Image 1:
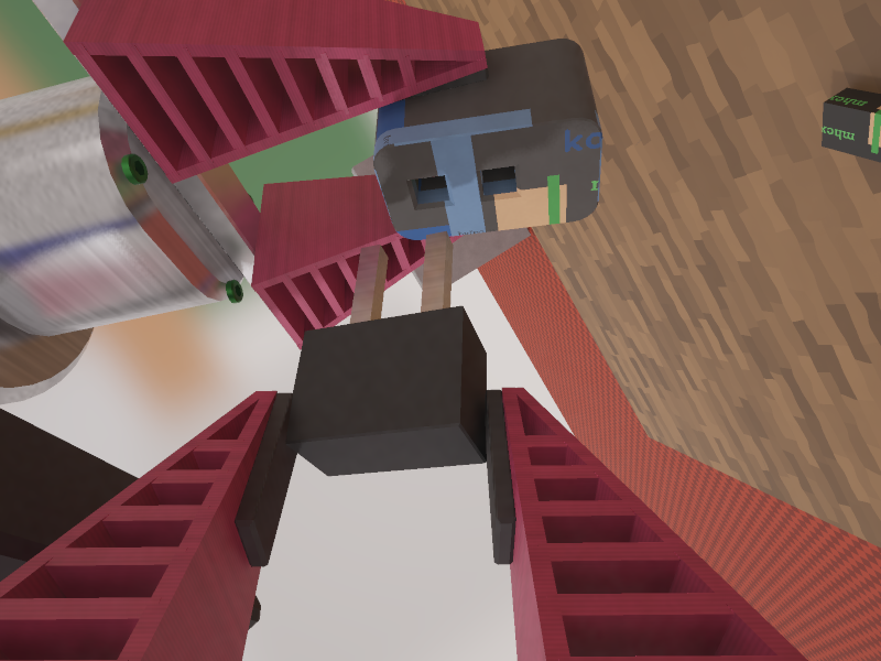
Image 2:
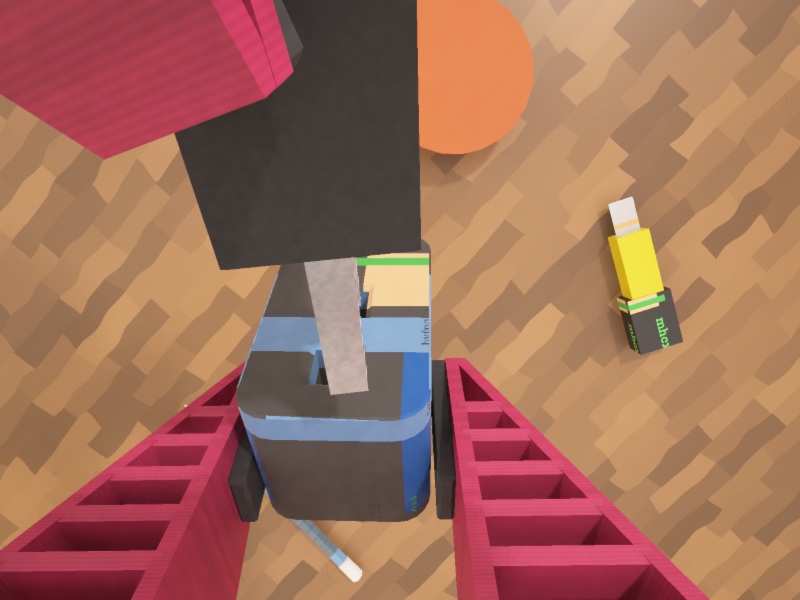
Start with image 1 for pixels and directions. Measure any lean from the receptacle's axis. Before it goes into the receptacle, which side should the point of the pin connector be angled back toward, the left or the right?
It should be angled back toward the left.

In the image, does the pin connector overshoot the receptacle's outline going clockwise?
No.

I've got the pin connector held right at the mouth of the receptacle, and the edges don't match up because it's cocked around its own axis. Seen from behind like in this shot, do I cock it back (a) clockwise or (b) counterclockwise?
a

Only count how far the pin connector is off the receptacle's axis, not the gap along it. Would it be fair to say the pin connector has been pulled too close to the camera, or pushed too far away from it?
pushed

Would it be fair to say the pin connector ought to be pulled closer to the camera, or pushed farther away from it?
pulled

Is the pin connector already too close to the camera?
No

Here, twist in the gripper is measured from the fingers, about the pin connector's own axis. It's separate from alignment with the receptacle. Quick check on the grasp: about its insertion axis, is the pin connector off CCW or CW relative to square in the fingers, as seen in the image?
CCW

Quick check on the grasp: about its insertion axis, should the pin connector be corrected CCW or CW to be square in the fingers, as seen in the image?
CW

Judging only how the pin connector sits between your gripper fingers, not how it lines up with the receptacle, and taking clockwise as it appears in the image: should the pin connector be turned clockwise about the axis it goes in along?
Yes

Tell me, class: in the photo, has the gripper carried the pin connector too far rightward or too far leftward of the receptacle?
It has carried it too far leftward.
